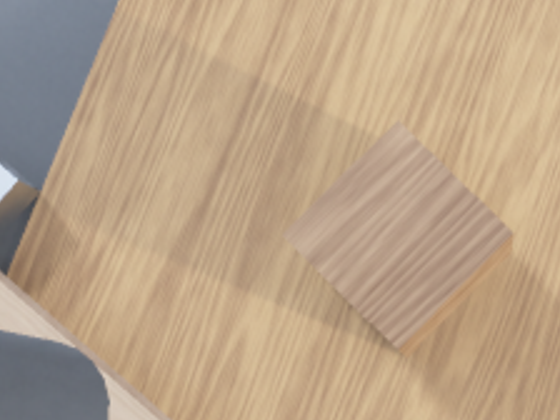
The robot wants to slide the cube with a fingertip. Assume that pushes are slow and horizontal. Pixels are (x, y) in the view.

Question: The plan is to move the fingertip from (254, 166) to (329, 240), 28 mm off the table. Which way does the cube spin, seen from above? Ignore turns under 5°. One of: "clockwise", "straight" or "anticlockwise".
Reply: anticlockwise
